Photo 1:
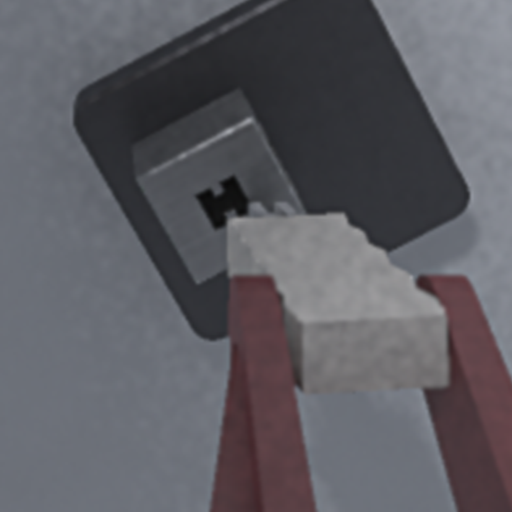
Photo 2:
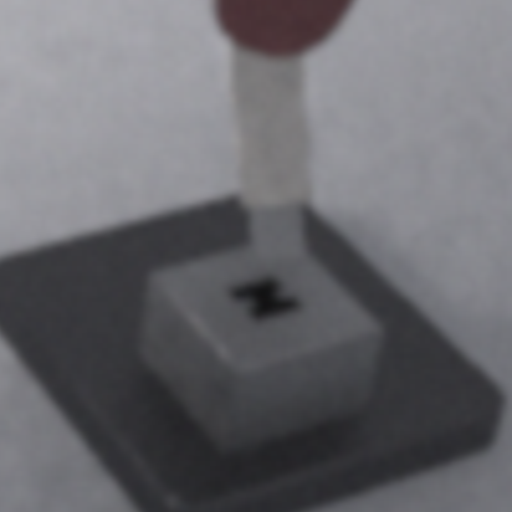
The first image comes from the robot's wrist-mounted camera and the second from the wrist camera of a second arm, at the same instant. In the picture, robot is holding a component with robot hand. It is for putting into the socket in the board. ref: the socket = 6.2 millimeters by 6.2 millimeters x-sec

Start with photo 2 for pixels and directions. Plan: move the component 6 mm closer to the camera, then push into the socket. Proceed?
No. Tilt the component's tail end 12° right, pivoting on its leading end. Roll it 28° counterclockwise, as seen from its tail end. Then make that move, and slide it straight in.
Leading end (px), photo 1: [267, 221]
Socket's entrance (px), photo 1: [224, 203]
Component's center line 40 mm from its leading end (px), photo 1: [357, 332]
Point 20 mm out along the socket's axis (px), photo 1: [247, 277]
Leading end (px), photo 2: [278, 249]
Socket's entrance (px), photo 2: [265, 298]
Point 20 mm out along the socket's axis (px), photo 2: [291, 148]
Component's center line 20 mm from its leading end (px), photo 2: [266, 94]
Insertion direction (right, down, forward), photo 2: [-0.05, 0.77, 0.64]
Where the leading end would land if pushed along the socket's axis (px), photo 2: [274, 268]
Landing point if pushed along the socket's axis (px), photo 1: [264, 212]
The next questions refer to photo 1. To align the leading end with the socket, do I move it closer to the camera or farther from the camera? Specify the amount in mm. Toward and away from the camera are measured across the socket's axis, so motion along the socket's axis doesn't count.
Closer, 3 mm
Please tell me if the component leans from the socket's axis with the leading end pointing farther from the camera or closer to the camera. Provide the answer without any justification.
Farther
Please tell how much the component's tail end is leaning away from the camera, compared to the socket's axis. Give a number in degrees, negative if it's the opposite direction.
-10
